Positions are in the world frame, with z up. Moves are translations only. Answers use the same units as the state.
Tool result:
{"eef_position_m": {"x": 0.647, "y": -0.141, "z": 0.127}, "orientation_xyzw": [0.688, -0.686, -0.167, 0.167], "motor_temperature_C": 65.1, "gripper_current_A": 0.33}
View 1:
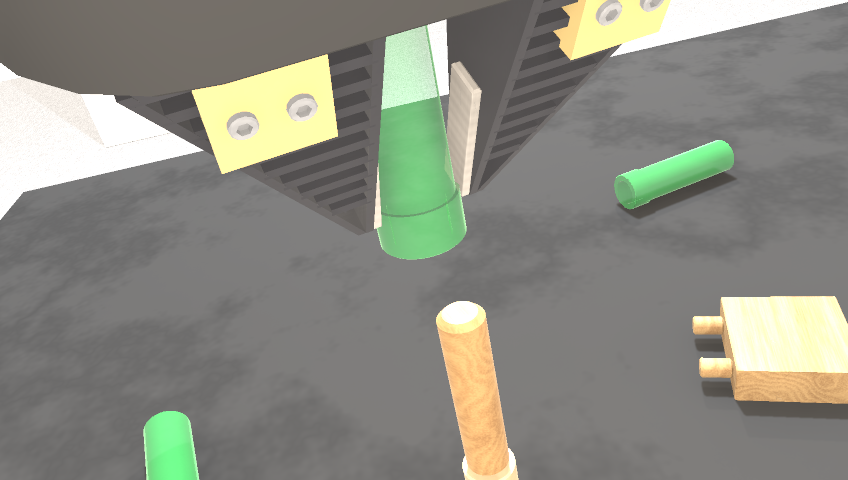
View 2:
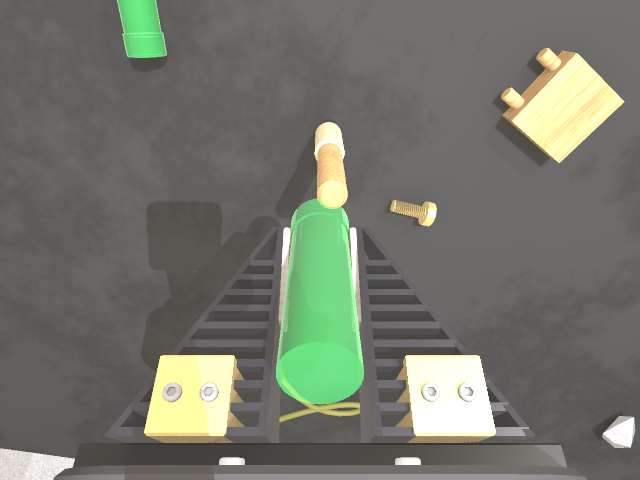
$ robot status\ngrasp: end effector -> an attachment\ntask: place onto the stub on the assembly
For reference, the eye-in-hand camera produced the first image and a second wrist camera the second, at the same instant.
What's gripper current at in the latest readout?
0.33 A
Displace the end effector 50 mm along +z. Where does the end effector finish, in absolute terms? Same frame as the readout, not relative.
{"x": 0.647, "y": -0.141, "z": 0.177}
